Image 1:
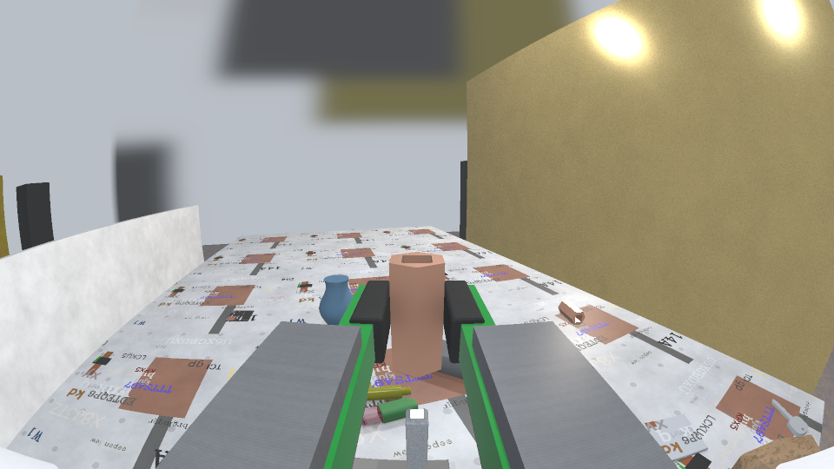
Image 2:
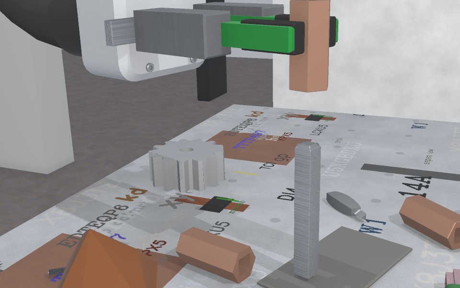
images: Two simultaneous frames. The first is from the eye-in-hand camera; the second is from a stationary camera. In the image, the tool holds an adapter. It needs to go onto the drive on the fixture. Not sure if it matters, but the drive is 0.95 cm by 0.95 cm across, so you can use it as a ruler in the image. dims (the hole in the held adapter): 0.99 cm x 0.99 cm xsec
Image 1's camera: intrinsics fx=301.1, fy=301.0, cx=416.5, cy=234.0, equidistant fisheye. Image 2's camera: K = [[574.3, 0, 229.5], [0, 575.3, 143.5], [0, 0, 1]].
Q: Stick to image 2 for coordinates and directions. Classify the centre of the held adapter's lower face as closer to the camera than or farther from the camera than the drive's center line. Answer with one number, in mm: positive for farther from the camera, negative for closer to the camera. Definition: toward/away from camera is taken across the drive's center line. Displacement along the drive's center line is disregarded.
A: 0.0
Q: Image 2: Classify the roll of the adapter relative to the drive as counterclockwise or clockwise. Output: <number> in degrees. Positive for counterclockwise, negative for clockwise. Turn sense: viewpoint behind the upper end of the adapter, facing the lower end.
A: 0
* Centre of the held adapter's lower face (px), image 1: [417, 362]
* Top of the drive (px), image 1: [417, 413]
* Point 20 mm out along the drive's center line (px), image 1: [417, 377]
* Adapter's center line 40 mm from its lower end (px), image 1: [417, 259]
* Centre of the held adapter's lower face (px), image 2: [308, 87]
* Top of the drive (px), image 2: [307, 143]
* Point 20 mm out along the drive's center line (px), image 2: [308, 103]
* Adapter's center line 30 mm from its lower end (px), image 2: [309, 23]
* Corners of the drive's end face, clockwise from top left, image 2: [296, 143], [305, 139], [319, 142], [310, 146]
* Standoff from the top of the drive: 27.3 mm
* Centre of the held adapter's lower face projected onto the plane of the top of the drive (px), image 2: [307, 143]
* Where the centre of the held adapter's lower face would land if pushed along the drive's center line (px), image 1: [417, 413]
